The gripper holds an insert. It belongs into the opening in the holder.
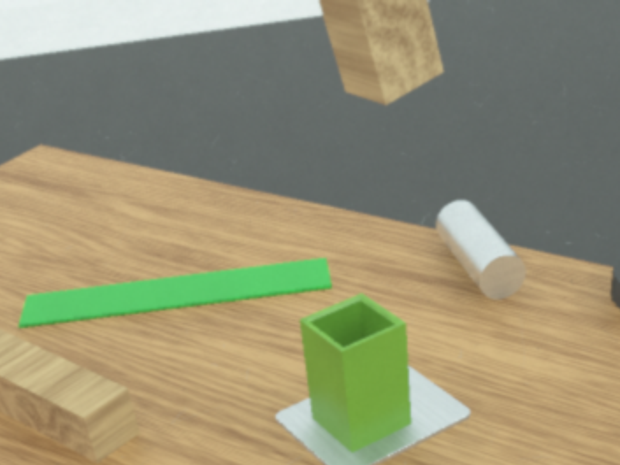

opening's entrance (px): [352, 321]
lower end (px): [393, 81]
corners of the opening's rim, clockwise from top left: [309, 319], [360, 298], [396, 322], [343, 345]
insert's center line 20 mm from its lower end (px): [377, 18]
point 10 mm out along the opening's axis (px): [350, 297]
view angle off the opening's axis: 58 degrees
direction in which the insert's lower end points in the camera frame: [0.28, 0.73, 0.62]
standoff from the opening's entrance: 88 mm
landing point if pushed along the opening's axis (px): [406, 322]
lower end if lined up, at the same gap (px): [330, 82]

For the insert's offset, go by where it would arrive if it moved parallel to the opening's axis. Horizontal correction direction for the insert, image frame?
left

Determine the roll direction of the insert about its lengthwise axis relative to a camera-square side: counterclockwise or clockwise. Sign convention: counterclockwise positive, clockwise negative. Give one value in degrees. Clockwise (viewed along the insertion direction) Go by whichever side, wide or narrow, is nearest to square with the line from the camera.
30

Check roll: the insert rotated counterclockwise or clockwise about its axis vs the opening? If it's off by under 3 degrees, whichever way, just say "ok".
ok

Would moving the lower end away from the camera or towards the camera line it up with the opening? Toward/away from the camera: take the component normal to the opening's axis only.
away

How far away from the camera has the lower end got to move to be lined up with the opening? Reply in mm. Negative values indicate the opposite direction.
4

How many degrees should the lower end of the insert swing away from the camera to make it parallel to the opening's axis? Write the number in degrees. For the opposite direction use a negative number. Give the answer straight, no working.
-3

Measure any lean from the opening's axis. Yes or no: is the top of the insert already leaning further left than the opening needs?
yes

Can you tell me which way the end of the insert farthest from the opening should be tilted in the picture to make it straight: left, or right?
Right
